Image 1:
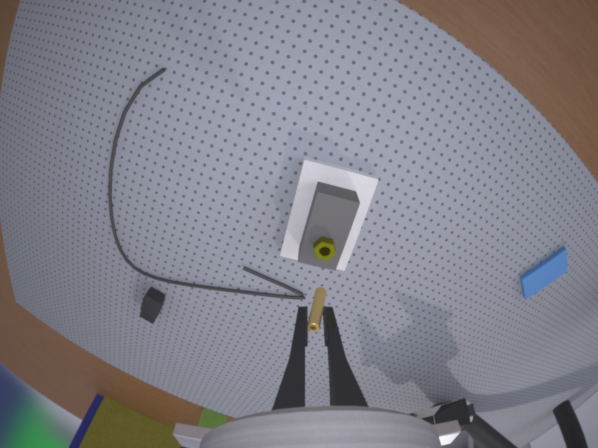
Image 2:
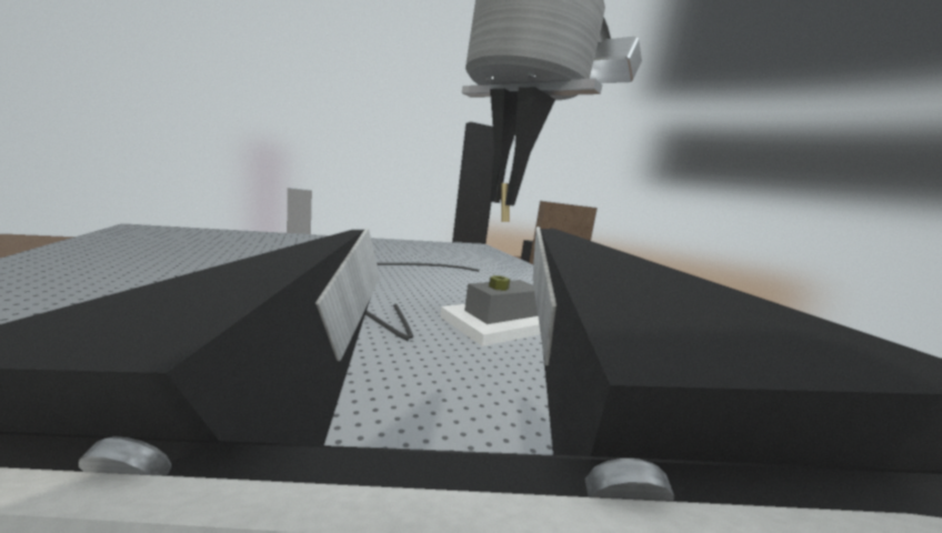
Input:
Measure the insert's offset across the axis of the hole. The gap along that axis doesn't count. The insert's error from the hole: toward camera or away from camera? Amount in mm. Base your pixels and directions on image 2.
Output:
Away from camera, 1.5 mm.
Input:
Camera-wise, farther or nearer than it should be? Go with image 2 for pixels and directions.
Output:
Farther
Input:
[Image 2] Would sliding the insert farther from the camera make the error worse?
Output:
Yes
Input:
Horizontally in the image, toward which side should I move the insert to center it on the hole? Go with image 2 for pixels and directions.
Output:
The right.
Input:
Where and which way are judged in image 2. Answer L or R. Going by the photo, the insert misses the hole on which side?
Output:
L
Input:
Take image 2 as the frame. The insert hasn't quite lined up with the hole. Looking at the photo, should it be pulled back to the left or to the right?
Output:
It should be pulled back to the right.
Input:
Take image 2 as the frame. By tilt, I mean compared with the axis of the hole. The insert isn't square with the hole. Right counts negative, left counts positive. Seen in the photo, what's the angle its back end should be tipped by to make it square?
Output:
-8°
